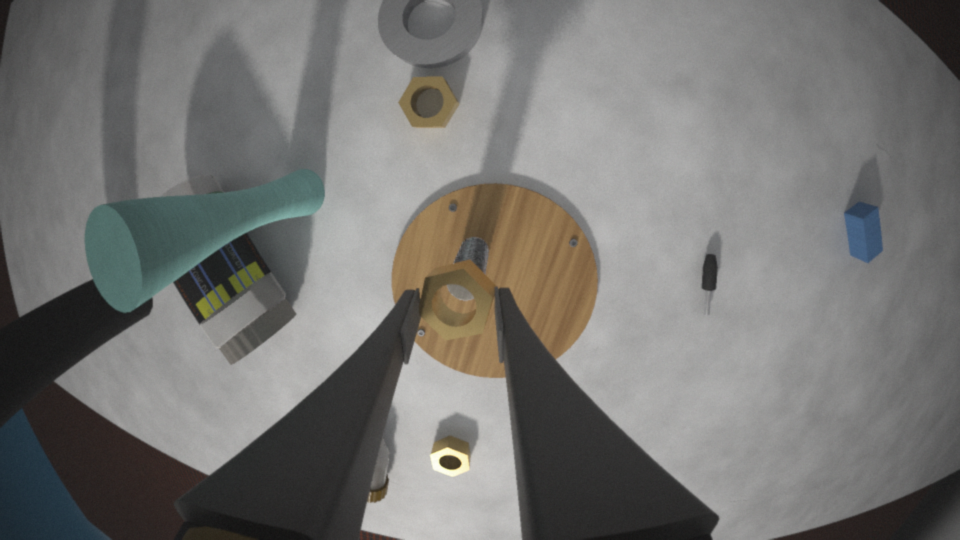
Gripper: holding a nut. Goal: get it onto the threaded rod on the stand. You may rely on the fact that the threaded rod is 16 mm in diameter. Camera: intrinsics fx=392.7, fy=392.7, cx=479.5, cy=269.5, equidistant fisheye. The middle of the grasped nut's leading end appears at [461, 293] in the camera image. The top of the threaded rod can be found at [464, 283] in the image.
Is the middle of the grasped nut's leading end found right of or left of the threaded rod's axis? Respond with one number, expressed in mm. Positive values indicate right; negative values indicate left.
-0.2

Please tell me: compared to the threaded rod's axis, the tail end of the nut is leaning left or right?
left

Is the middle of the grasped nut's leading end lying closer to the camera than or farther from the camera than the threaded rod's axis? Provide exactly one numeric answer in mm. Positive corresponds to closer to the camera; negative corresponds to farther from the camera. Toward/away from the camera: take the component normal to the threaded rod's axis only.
-1.5
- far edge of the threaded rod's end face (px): [460, 299]
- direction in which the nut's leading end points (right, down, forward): [0.16, -0.27, 0.95]
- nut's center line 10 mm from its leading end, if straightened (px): [458, 303]
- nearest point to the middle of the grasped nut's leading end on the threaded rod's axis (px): [462, 290]
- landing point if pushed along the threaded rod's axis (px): [463, 286]
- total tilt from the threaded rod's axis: 6°
